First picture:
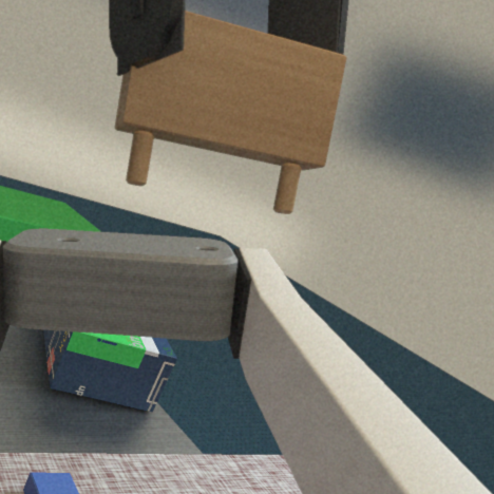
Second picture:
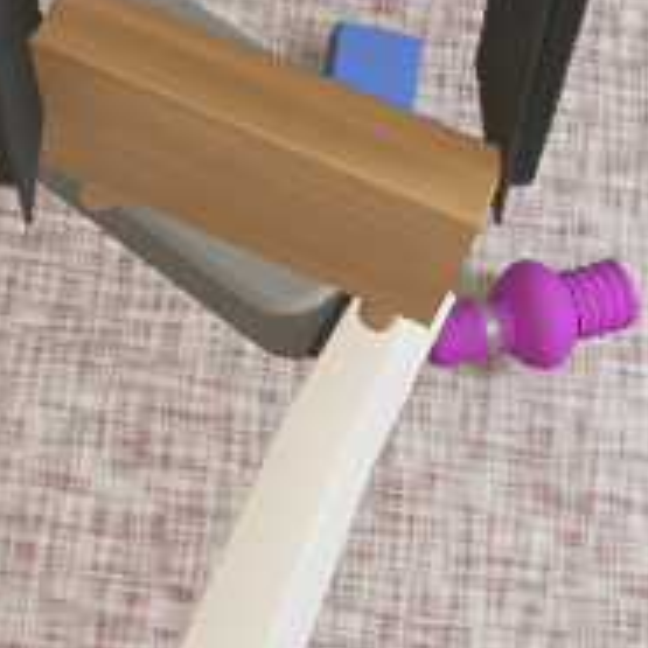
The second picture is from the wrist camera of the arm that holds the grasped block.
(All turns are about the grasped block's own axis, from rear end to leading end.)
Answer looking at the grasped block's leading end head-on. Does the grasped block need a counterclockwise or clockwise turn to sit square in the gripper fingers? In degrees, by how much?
clockwise, 23°
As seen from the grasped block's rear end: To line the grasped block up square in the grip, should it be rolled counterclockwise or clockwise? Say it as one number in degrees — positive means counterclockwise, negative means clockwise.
23
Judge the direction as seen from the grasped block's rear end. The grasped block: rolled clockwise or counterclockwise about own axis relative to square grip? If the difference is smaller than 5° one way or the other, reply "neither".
clockwise
